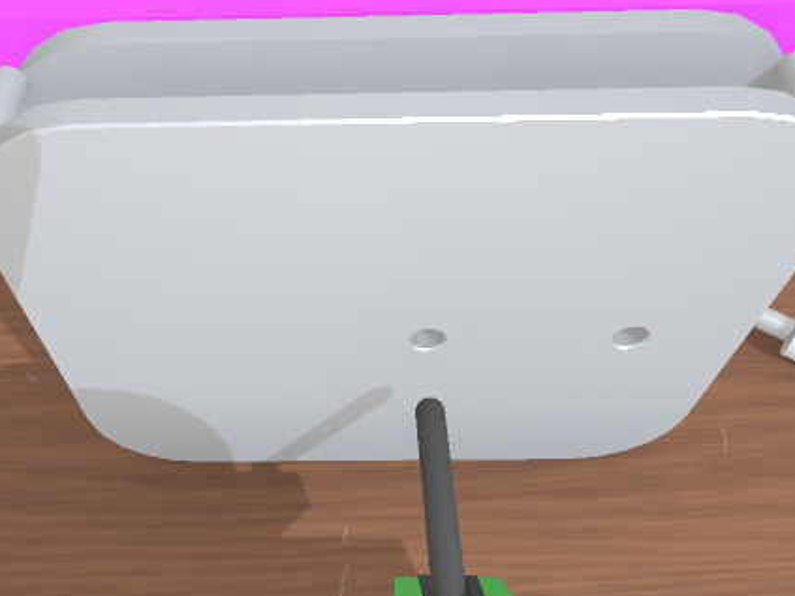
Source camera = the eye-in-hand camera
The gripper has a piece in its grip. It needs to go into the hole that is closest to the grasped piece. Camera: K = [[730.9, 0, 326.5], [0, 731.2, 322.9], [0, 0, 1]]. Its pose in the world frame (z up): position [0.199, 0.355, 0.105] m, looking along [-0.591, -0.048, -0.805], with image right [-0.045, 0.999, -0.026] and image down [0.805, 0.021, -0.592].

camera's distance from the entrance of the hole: 12.4 cm
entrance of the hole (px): (427, 340)
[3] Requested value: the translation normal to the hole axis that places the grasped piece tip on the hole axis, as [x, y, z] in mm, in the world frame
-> [0.0, -0.3, 7.1]
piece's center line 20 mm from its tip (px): (440, 509)
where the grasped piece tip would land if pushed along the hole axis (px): (425, 363)
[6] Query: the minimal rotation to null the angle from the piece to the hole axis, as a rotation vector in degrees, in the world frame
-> [0, 5, 0]
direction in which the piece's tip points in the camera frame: [0.00, -0.76, 0.65]
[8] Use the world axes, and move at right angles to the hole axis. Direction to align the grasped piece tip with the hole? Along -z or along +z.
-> +z
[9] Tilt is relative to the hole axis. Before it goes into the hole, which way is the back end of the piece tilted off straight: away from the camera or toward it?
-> The back end is tilted 4° toward the camera.
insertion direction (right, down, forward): [0.00, -0.81, 0.59]
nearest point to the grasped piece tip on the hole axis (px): (430, 377)
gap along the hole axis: 7.5 mm
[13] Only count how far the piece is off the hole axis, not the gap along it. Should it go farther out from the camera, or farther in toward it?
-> Farther in toward the camera, 7.1 mm.
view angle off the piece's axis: 55 degrees
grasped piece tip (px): (428, 400)
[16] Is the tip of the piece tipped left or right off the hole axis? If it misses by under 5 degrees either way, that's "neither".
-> neither
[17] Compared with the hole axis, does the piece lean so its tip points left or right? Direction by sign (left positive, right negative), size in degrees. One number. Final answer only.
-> 1
